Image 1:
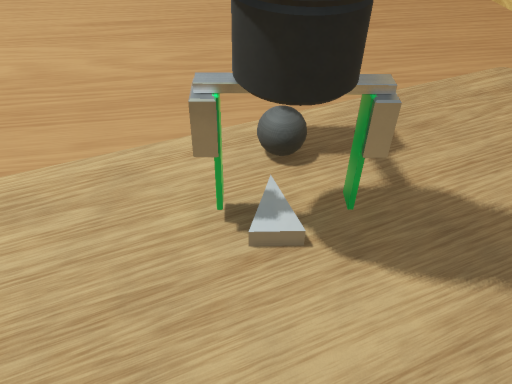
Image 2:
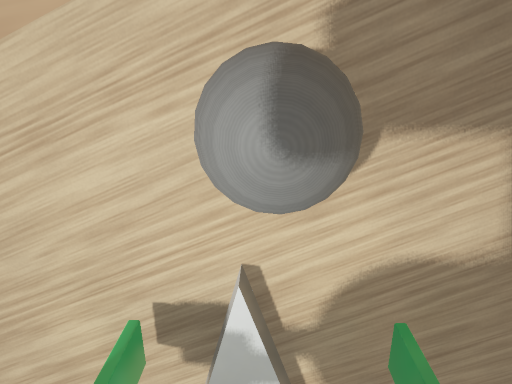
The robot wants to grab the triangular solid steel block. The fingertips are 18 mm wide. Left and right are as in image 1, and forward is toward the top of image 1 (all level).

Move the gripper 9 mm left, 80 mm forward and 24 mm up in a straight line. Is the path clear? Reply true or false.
true
